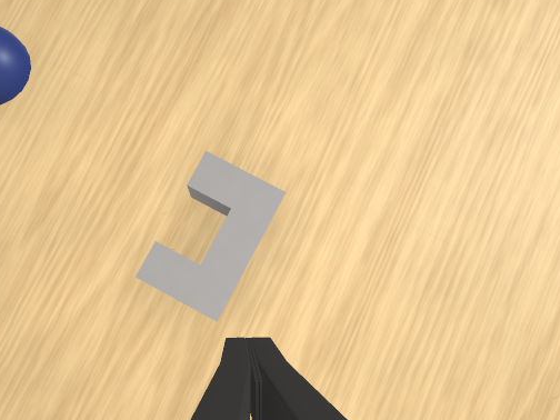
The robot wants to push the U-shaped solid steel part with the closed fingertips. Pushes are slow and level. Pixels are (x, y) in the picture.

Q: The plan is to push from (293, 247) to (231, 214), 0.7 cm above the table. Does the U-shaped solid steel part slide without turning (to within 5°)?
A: No.
